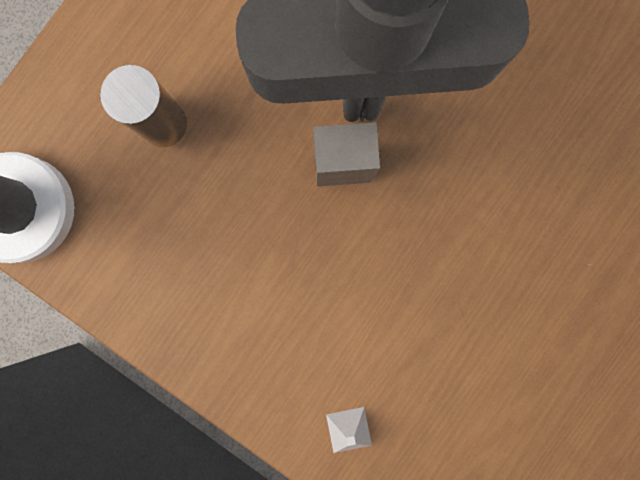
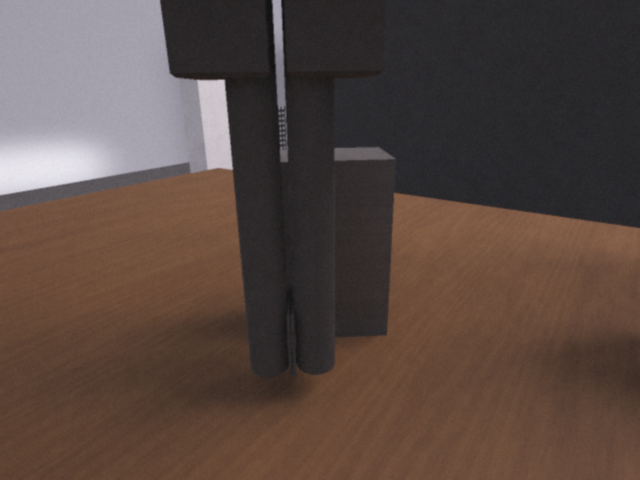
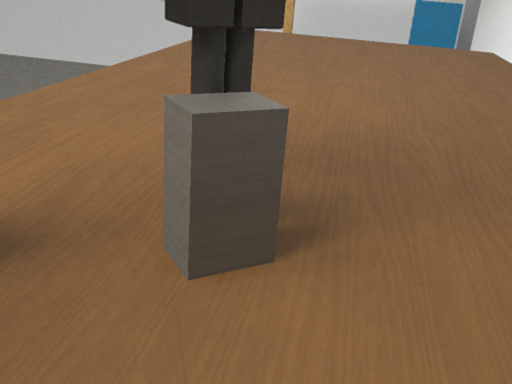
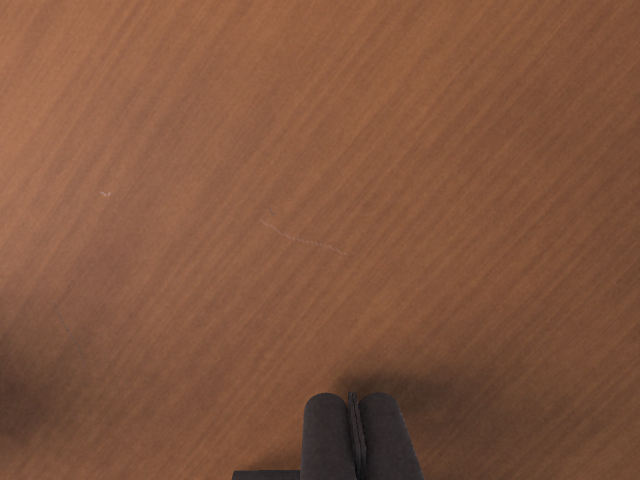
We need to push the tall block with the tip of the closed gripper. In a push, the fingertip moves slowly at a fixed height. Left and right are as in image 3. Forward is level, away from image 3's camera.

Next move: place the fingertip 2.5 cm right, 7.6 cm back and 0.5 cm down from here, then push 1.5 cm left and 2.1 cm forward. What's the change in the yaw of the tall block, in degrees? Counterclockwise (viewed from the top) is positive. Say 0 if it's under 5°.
0
